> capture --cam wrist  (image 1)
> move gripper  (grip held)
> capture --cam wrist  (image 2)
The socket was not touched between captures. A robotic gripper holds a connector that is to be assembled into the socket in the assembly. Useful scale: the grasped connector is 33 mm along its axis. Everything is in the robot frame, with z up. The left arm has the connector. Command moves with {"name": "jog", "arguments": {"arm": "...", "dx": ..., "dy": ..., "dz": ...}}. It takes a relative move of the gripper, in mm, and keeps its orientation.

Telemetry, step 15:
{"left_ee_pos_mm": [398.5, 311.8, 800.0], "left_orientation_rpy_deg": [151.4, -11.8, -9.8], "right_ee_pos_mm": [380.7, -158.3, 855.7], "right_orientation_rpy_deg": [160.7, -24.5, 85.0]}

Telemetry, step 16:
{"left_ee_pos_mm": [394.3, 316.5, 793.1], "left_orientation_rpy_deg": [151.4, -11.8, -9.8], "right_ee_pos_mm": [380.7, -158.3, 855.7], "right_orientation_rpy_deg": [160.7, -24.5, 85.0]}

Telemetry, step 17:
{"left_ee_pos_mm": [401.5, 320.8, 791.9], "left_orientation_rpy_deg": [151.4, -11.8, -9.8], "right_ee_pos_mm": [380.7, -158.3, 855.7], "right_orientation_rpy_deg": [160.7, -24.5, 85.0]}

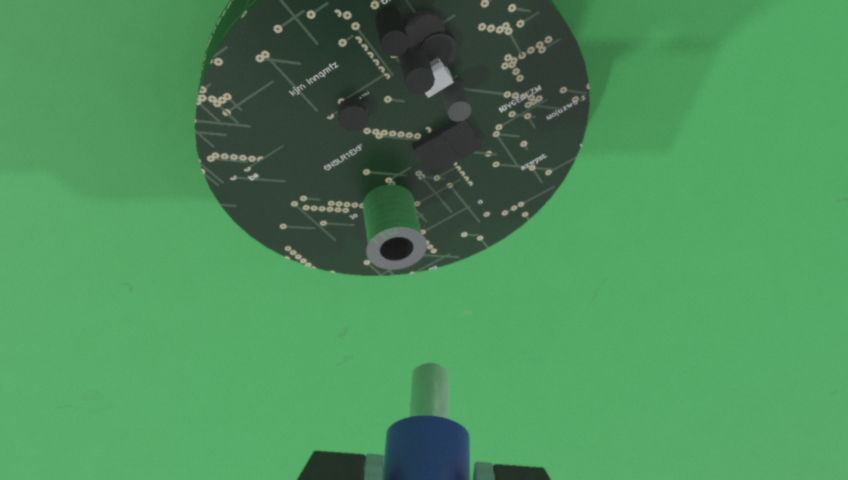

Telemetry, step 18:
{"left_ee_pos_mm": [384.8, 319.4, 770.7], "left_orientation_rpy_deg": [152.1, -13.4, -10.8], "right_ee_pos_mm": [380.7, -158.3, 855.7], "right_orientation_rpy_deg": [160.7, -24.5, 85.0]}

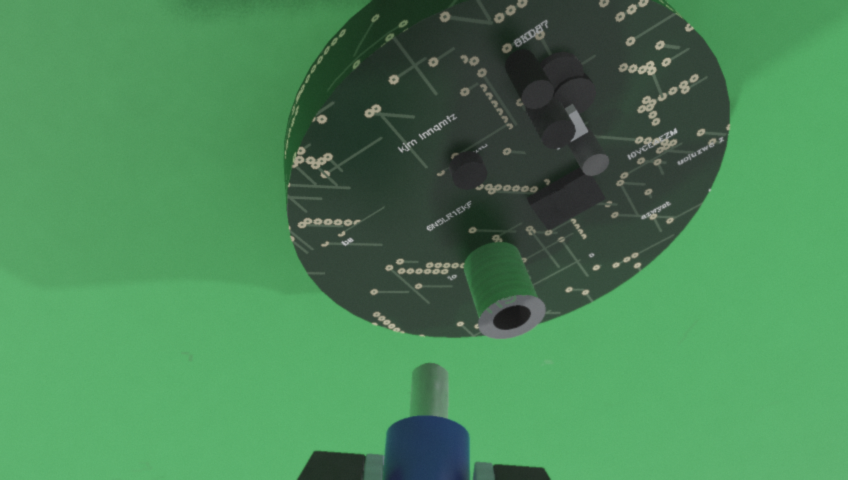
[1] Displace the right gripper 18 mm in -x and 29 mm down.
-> {"name": "jog", "arguments": {"arm": "right", "dx": -18.0, "dy": 0.0, "dz": -29.0}}
